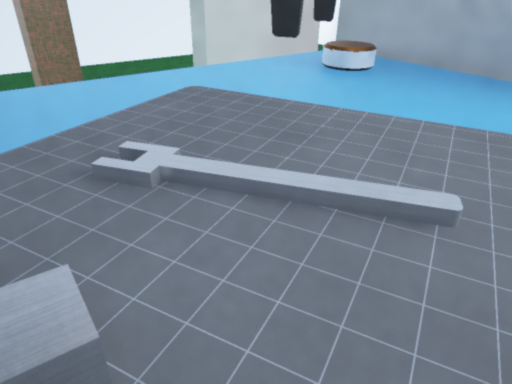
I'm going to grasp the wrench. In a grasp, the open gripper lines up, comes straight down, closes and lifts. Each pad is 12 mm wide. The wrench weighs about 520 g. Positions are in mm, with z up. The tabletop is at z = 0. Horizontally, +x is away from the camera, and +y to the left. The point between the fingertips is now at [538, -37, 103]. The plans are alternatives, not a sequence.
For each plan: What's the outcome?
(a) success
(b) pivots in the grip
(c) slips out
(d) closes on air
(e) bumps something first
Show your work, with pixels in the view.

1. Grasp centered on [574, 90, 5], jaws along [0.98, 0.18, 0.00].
Open fingertips: [130, 140] and [118, 184]
Their height above the table: 5 mm
Way in: clear.
The fingers overlap it by 7 mm from their tips.
Width at the pads: 51 mm
Once gripped, the pads press on it about 15° from head-on.
Weight: about 520 g
Center of mass: [249, 179], 97 mm horizontally from the middle of where it's gripped
That's more twist than the pads can resist.
Answer: b

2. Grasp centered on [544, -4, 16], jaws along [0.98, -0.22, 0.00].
Open fingertips: [230, 193] and [259, 144]
Their height above the table: 16 mm
Way in: clear.
Between the pads: nothing. They close 4 mm short of it.
Answer: d

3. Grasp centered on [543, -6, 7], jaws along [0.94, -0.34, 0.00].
Open fingertips: [225, 206] and [267, 156]
Their height above the table: 7 mm
Way in: clear.
The fingers overlap it by 5 mm from their tips.
Width at the pads: 20 mm
Once gripped, the pads press on it head-on.
Weight: about 520 g
Center of mass: [249, 179], 1 mm horizontally from the middle of where it's gripped
The pads can hold that.
Answer: a

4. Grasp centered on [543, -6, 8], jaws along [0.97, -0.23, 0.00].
Open fingertips: [233, 206] and [262, 154]
Their height above the table: 8 mm
Way in: clear.
The fingers overlap it by 4 mm from their tips.
Width at the pads: 20 mm
Once gripped, the pads press on it head-on.
Weight: about 520 g
Center of mass: [249, 179], 0 mm horizontally from the middle of where it's gripped
The pads can hold that.
Answer: a

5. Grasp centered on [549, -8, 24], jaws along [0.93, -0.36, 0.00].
Open fingertips: [229, 176] and [272, 132]
Their height above the table: 24 mm
Way in: clear.
Between the pads: nothing. They close 12 mm short of it.
Answer: d

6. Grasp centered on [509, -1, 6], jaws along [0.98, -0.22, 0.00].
Open fingertips: [221, 244] and [255, 176]
Their height above the table: 6 mm
Way in: a finger hits the wrench at [248, 168].
Answer: e

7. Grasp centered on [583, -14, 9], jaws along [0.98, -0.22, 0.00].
Open fingertips: [249, 174] and [270, 134]
Their height above the table: 9 mm
Way in: a finger hits the wrench at [256, 171].
Answer: e

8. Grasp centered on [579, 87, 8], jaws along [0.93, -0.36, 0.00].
Open fingertips: [92, 174] and [158, 135]
Their height above the table: 8 mm
Way in: clear.
The fingers overlap it by 4 mm from their tips.
Width at the pads: 44 mm
Once gripped, the pads press on it head-on.
Weight: about 520 g
Center of mass: [249, 179], 100 mm horizontally from the middle of where it's gripped
That's more twist than the pads can resist.
Answer: b
